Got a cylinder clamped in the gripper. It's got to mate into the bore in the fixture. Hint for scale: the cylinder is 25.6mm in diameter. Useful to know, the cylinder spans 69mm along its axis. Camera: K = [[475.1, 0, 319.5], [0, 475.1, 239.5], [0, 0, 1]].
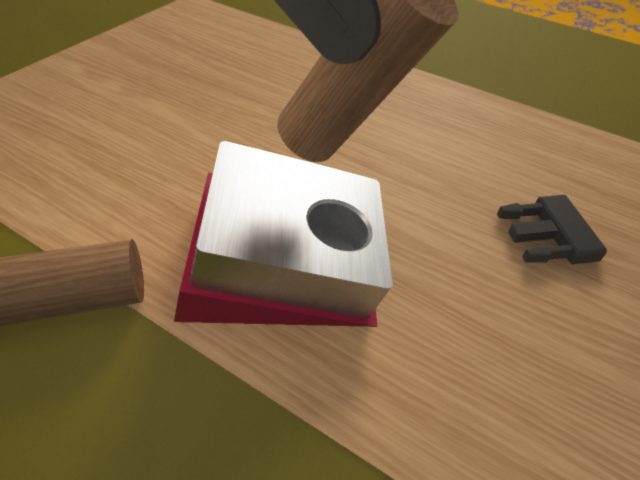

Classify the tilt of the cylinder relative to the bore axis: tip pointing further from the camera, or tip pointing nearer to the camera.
Further
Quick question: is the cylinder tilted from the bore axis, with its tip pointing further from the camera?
Yes
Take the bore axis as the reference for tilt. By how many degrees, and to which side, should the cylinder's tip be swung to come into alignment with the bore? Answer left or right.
15 degrees, right
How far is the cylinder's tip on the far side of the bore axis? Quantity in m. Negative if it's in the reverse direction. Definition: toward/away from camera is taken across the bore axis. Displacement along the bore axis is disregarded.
0.0149
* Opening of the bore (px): (339, 224)
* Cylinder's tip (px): (307, 134)
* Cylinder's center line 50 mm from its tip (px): (383, 39)
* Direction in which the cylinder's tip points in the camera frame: [-0.50, 0.42, 0.76]
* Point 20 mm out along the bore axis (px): (357, 188)
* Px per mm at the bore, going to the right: 2.5
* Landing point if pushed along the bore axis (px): (291, 177)
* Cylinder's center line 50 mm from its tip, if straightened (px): (352, 8)
